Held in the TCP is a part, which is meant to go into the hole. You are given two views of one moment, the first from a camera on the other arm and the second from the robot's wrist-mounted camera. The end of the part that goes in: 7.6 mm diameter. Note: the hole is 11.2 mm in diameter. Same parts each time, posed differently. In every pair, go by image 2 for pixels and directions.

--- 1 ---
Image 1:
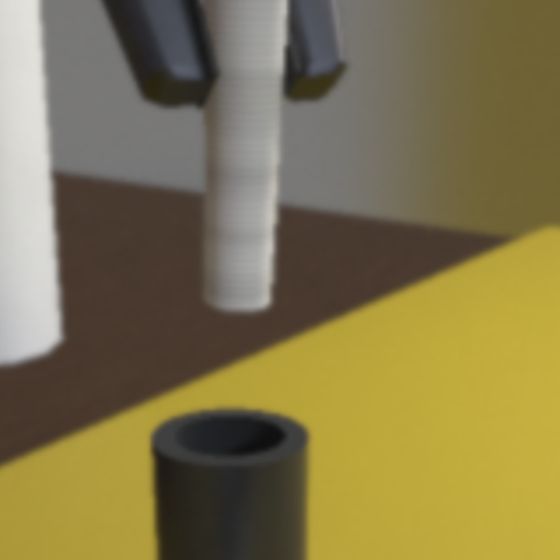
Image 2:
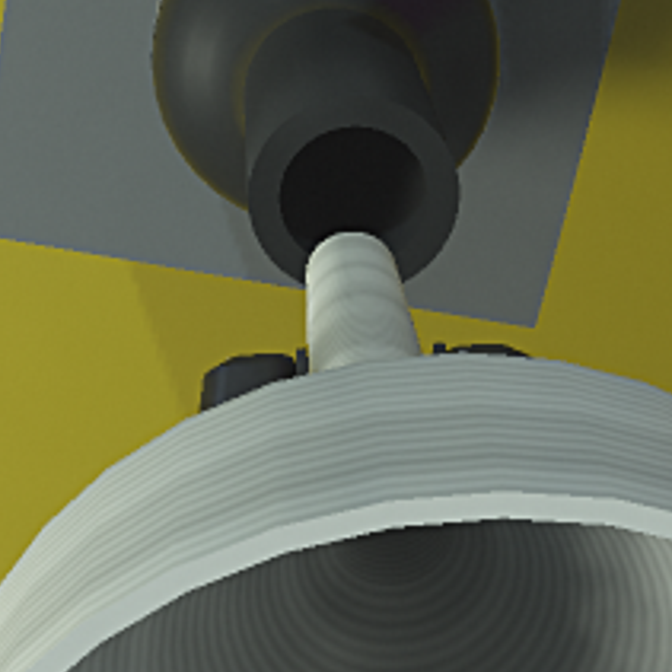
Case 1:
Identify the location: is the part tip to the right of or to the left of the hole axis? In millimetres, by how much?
1.2 mm left
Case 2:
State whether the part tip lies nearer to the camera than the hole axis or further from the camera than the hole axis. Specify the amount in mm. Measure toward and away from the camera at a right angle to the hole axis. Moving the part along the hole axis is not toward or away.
0.4 mm further
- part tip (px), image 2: (351, 275)
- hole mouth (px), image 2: (354, 197)
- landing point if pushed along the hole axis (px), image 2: (339, 205)
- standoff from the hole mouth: 13.5 mm

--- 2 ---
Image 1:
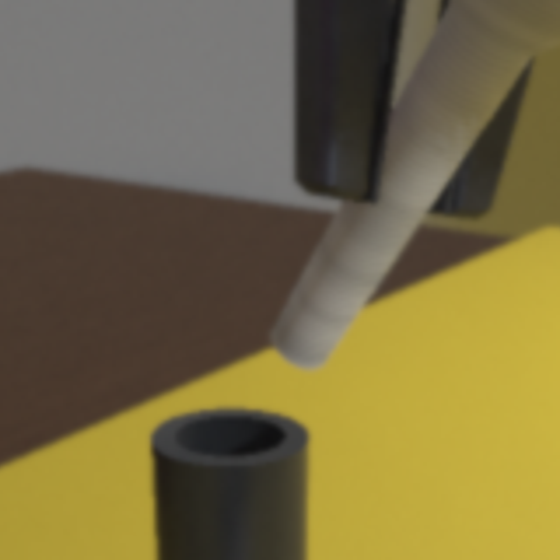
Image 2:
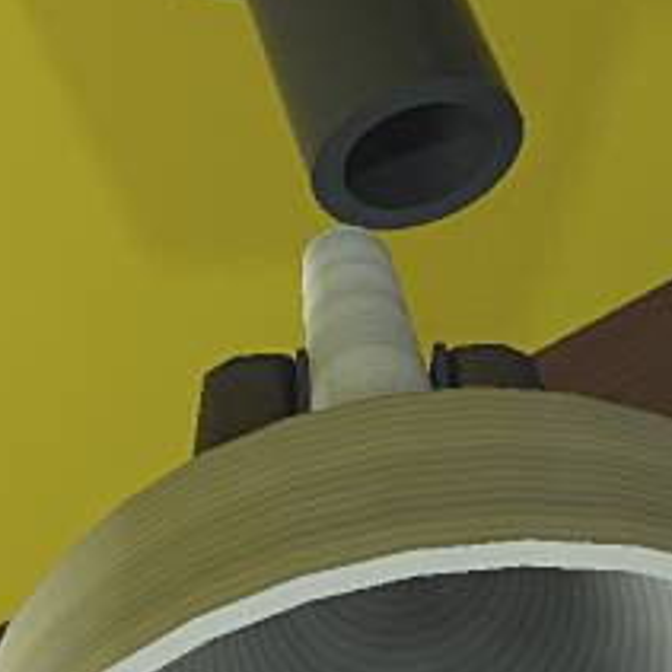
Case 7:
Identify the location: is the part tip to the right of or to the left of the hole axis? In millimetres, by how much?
7.3 mm left
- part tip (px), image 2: (347, 268)
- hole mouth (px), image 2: (418, 157)
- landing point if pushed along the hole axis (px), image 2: (315, 177)
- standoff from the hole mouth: 8.2 mm

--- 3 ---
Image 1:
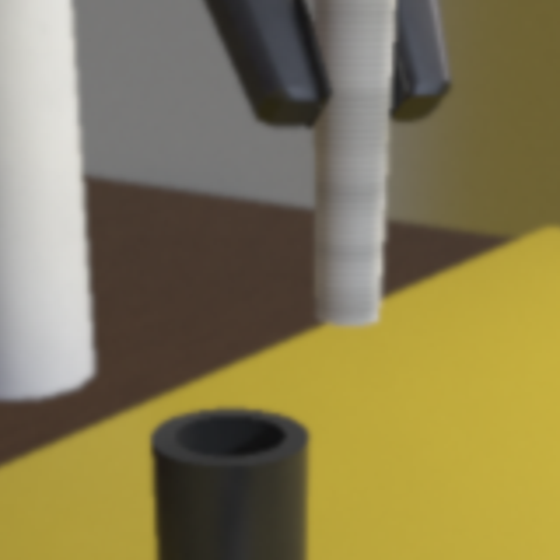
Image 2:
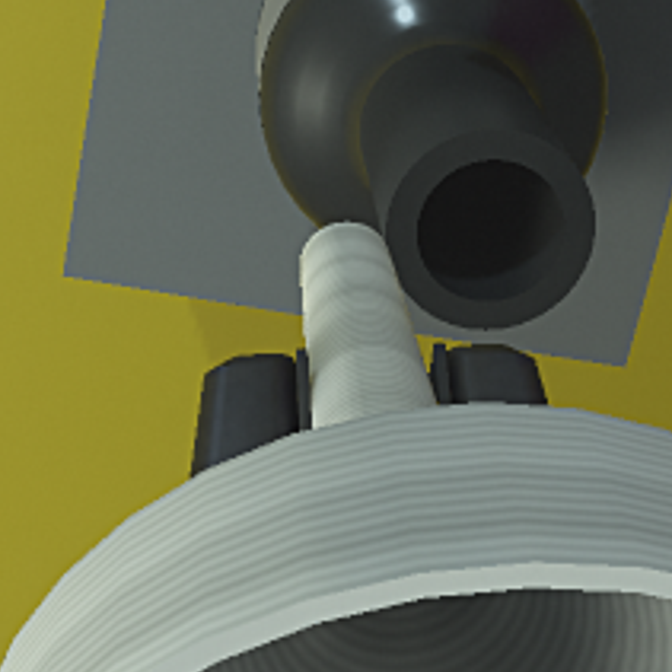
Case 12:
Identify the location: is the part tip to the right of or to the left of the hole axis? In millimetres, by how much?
10.5 mm left
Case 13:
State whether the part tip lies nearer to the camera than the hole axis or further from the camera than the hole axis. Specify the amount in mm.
5.3 mm nearer
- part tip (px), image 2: (345, 264)
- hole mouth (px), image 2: (491, 231)
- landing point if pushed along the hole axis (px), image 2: (335, 209)
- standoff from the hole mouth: 11.4 mm
